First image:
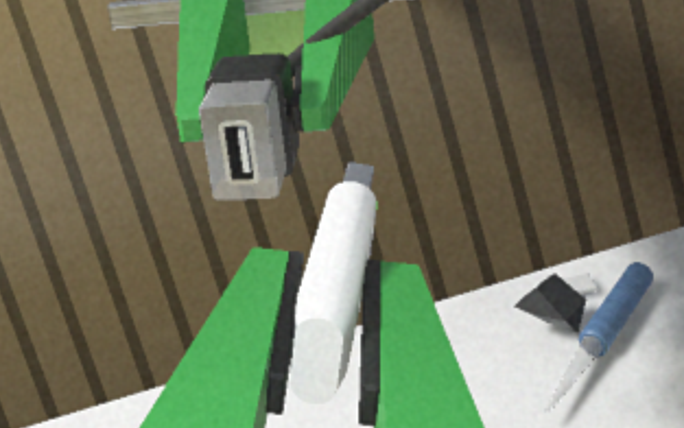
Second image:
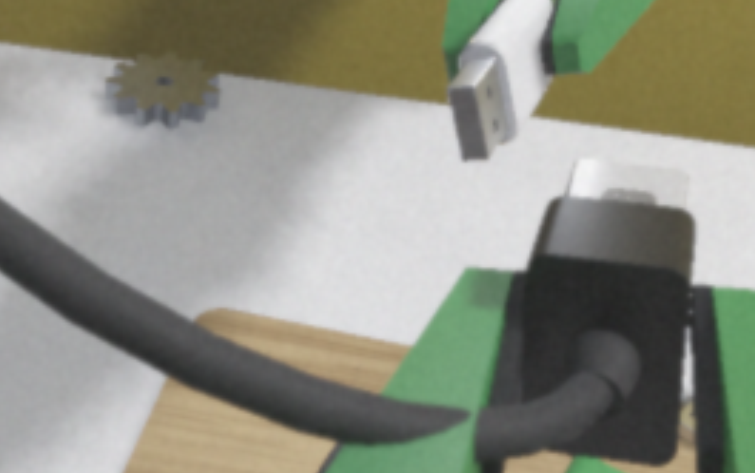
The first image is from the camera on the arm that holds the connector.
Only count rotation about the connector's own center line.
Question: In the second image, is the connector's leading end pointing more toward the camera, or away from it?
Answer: Toward
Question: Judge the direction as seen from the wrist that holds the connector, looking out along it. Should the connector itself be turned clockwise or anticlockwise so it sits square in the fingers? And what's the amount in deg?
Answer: 1.9° anticlockwise
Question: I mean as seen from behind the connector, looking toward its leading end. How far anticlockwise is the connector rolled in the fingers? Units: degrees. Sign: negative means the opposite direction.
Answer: -1.9
